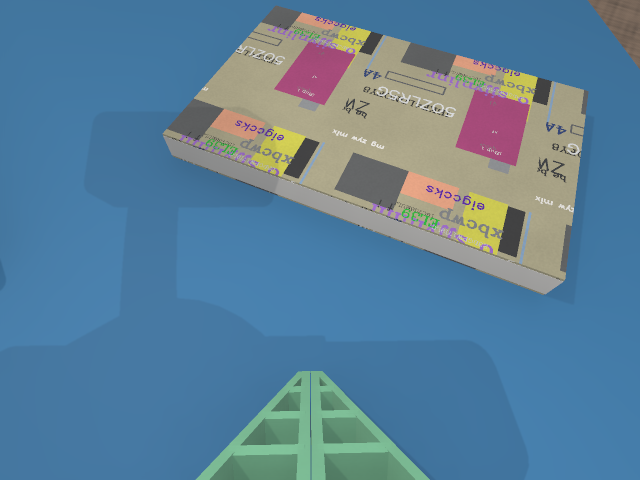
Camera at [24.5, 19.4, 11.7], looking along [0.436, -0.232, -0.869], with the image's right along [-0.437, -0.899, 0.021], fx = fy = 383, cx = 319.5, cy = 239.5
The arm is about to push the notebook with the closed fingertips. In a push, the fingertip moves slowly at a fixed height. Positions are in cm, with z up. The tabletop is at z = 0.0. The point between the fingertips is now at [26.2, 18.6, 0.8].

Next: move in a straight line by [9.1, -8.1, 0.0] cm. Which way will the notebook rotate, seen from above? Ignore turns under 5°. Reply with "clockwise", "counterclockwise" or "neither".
neither
